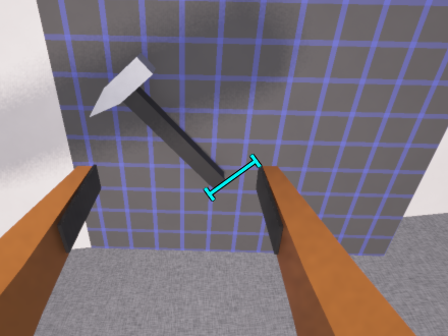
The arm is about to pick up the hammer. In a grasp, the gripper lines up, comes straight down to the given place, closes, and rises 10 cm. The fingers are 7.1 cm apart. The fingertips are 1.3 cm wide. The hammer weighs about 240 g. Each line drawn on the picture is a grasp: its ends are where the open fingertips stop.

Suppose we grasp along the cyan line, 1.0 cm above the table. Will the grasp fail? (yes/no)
yes
